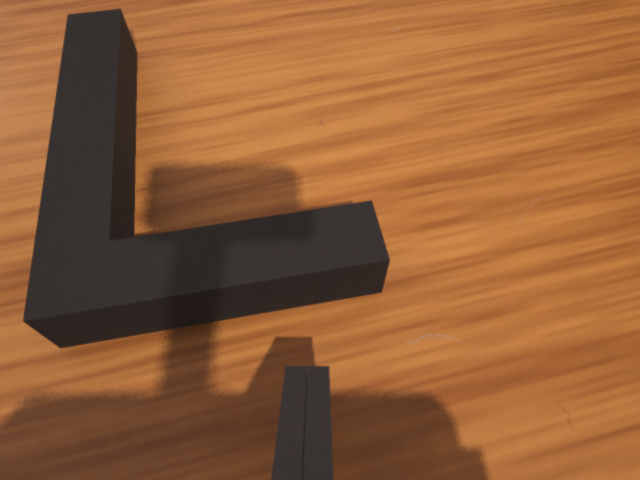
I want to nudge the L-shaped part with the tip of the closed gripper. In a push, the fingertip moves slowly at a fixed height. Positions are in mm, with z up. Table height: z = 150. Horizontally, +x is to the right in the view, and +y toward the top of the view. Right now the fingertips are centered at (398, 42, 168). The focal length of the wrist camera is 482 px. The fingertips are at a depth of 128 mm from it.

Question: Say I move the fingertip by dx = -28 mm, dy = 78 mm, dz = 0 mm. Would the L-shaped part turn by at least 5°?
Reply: Yes

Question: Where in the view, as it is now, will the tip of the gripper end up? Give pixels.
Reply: (232, 166)

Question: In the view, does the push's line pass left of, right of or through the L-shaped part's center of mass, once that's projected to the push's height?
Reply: Right of it

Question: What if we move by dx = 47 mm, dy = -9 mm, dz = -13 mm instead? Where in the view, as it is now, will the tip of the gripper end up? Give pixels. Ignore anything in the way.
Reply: (474, 436)

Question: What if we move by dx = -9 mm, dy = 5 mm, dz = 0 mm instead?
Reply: (275, 372)
